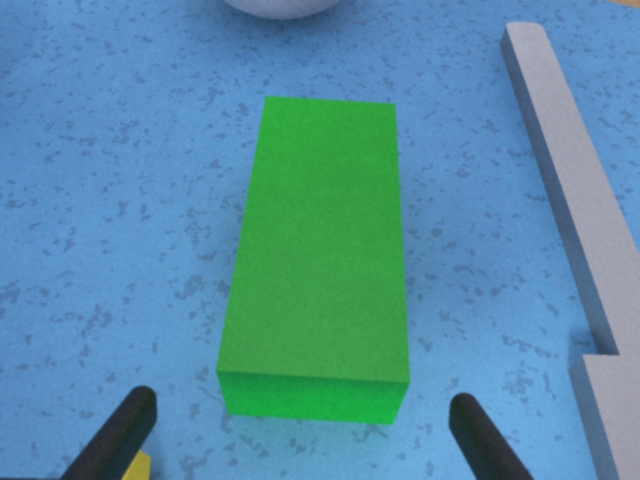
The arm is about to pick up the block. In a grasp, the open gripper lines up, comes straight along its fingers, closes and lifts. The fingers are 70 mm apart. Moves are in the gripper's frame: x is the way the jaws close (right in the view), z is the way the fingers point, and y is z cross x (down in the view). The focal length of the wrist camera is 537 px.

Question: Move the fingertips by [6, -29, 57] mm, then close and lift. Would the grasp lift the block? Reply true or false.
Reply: true

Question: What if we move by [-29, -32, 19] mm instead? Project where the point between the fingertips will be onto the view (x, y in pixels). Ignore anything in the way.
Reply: [198, 261]

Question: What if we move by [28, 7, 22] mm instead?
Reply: [403, 399]

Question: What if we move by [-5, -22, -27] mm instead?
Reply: [279, 360]

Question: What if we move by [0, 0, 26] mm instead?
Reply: [305, 369]
